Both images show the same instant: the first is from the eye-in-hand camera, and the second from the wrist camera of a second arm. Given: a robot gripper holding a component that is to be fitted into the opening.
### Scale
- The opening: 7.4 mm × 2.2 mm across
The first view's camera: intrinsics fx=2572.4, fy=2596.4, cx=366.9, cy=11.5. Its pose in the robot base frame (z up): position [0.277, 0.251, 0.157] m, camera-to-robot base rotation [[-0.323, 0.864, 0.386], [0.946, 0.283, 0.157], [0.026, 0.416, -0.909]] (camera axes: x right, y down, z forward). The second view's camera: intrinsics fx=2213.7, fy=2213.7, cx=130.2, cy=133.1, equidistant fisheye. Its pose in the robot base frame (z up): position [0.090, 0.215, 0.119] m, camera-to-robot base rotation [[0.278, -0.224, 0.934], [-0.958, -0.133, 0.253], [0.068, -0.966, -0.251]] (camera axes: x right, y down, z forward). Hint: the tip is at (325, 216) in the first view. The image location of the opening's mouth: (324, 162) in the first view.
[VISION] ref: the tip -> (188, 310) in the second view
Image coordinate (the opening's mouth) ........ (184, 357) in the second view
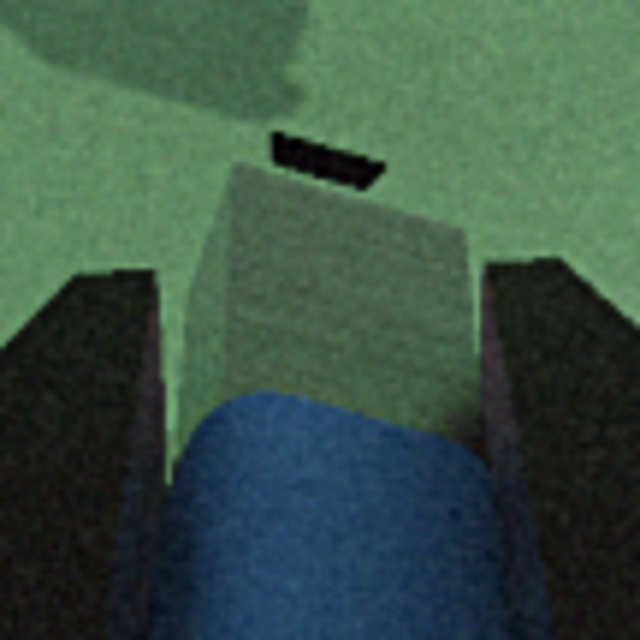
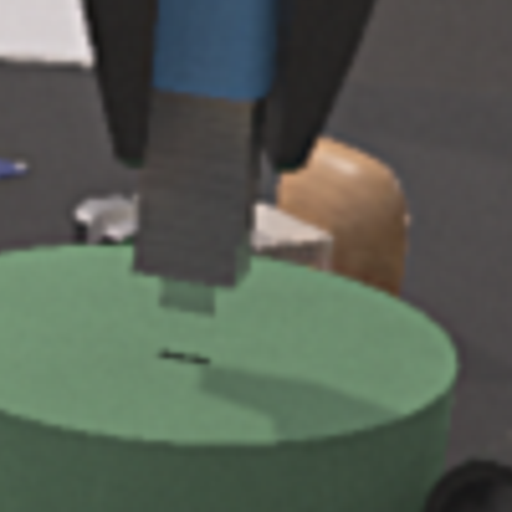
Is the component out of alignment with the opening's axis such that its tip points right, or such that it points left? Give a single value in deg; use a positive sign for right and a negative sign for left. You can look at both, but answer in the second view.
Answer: 0

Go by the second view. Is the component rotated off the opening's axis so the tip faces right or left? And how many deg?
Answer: 0°
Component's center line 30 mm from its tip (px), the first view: (328, 531)
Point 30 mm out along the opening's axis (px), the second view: (202, 126)
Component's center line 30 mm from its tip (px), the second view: (208, 76)
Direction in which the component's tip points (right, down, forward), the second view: [-0.08, 0.96, 0.26]
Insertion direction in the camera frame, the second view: [-0.07, 0.97, 0.25]
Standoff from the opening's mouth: 6 mm
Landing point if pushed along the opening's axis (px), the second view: (184, 357)
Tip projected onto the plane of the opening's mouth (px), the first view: (323, 163)
